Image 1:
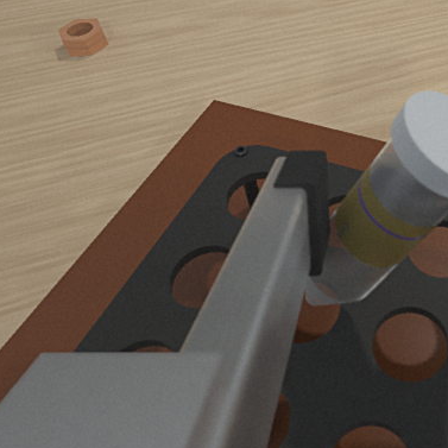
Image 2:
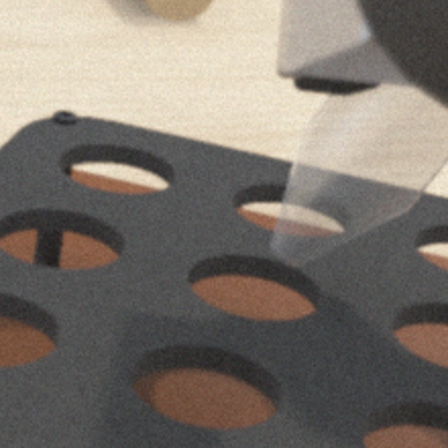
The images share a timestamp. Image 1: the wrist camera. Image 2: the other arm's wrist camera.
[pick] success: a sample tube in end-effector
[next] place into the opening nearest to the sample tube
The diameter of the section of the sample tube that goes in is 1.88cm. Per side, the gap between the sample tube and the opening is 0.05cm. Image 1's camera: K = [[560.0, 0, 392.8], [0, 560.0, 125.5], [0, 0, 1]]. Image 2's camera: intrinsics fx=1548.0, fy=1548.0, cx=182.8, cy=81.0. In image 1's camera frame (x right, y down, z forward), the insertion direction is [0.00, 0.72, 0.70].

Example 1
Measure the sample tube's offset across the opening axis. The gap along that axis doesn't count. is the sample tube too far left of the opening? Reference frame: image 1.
no
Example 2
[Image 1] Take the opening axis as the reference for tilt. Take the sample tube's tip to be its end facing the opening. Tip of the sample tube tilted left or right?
Left
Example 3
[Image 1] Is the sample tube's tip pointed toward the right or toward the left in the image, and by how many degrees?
Toward the left, 28°
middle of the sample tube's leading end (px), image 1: [313, 297]
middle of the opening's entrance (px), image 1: [303, 307]
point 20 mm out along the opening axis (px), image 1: [293, 267]
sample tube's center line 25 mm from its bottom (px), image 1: [356, 248]
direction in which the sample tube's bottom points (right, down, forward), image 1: [-0.48, 0.64, 0.60]
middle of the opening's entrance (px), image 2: [254, 286]
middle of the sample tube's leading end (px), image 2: [283, 256]
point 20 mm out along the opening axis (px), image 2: [277, 160]
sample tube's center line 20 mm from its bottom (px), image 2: [370, 150]
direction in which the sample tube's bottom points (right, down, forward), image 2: [-0.60, 0.77, 0.22]
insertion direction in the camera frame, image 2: [-0.14, 0.93, 0.34]
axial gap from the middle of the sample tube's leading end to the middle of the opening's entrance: 5.2 mm
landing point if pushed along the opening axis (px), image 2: [277, 288]
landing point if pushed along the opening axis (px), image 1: [315, 307]
